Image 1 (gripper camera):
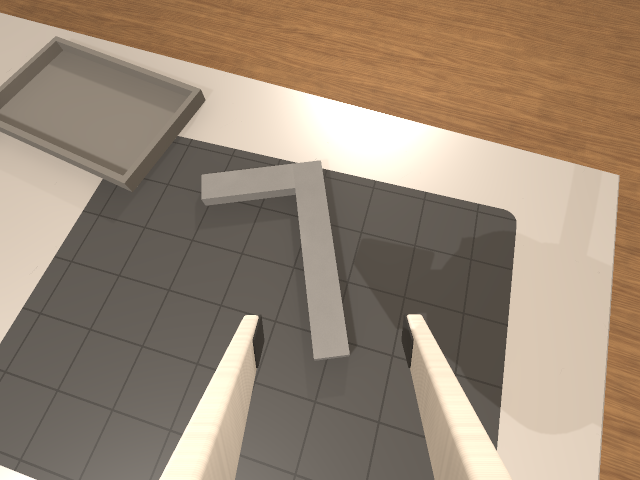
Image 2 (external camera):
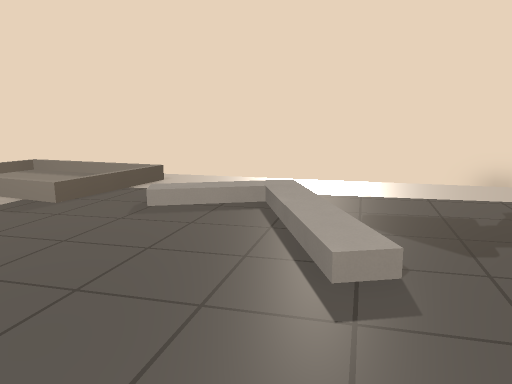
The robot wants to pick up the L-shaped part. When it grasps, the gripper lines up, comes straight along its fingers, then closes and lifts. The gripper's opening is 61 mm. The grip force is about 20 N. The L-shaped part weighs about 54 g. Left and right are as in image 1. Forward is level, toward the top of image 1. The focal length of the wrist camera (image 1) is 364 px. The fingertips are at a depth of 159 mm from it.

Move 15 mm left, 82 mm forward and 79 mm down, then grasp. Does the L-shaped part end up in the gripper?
No.

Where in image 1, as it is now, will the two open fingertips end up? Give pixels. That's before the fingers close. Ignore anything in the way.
(268, 234) and (352, 233)
